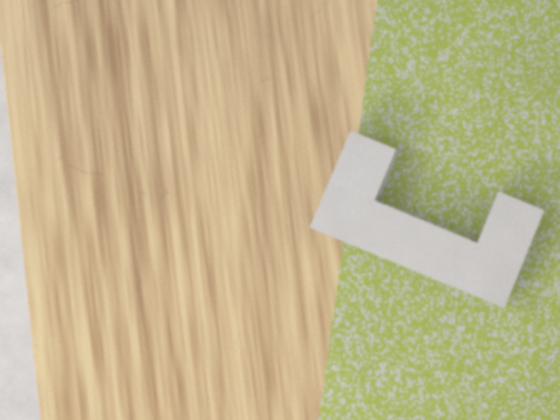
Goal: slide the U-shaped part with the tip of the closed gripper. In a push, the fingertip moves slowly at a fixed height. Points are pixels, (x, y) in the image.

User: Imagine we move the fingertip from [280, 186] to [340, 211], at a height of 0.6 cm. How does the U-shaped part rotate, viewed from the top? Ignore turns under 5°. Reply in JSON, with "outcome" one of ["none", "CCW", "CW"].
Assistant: {"outcome": "none"}
